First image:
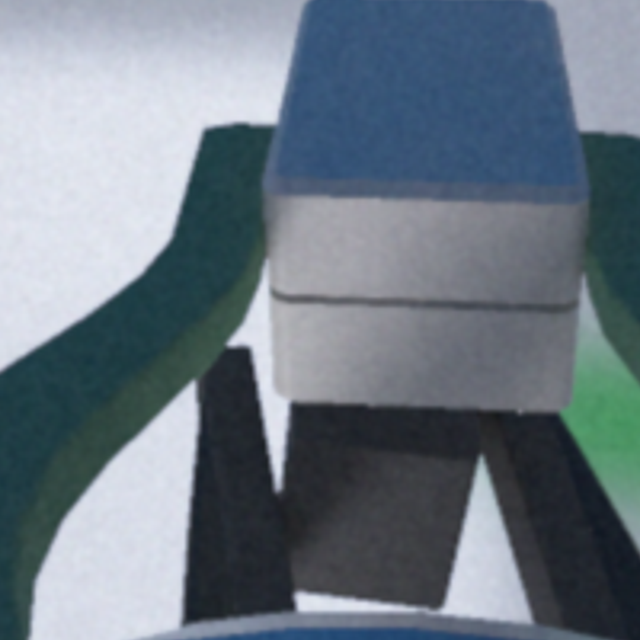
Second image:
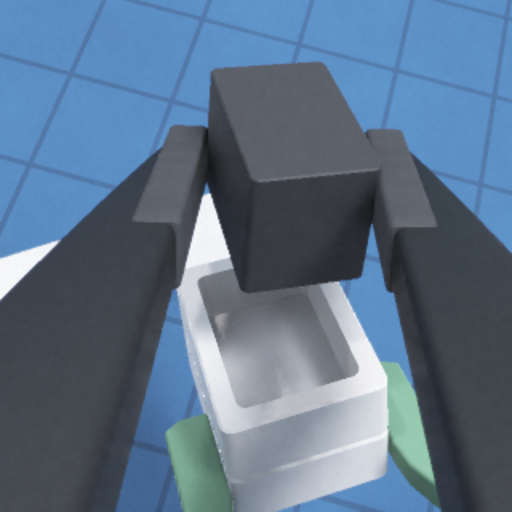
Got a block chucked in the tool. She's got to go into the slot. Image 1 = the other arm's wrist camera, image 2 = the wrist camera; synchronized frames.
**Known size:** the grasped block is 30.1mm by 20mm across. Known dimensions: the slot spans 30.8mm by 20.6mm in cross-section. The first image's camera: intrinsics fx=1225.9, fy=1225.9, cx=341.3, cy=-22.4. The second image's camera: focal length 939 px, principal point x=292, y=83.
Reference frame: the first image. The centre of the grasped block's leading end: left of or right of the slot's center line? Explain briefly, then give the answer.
Leading end at x=387, y=353, slot at x=423, y=275
Gap along the axis ≈ 16.2 mm
Pushed straight in, it lands at x=387, y=238
Its miss has a component of 35.8 px left
Scale that way ≈ 9.35 px/mm
Offset = 35.8 / 9.35 = 3.8 mm
=> left

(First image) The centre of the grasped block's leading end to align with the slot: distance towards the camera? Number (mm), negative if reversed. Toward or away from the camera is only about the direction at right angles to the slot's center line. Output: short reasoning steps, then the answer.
The first image: leading end at x=387, y=353, slot at x=423, y=275
The second image: leading end at x=279, y=223, slot at x=273, y=322
Let g be the gap along the axis, d the offset away from the first image's camera, and s the offset to the right in the first image
s ≈ -3.8 mm
In the first image it looks 8.8 mm out along the axis: 0.78 g - 0.62 d - 0.01 s = 8.8
In the second image it looks 16.1 mm out along the axis: 0.69 g + 0.71 d - 0.14 s = 16.1
Solving: g = 16.2 mm, d = 6.2 mm
=> 6.2

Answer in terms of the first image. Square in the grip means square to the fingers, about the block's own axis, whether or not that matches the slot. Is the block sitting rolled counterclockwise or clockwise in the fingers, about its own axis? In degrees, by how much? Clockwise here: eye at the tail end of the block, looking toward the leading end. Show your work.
Across its leading end, its midline runs from x=301, y=341 to x=473, y=364
Square in the fingers, that would run from x=303, y=358 to x=468, y=348
So it's rolled about 16° counterclockwise
=> counterclockwise, 16 degrees

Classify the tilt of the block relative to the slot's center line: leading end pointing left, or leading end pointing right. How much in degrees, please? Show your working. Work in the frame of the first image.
Leading end at x=387, y=353
20 mm back along its center line: x=363, y=483
If it were straight, that would be at x=387, y=480
The difference has a component of 24.0 px left
At about 8.22 px/mm, that's 24.0 / 8.22 = 2.9 mm
Its tail end leans asin(2.9 / 20) = 8° that way, so its leading end points right
=> right, 8 degrees

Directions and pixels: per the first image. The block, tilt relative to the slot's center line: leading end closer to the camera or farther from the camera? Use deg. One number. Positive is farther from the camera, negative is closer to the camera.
3
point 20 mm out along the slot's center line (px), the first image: x=420, y=419
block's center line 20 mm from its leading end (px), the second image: x=290, y=126
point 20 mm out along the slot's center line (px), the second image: x=265, y=234
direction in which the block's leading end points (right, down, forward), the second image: [-0.10, 0.84, 0.54]
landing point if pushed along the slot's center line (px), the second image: x=285, y=292
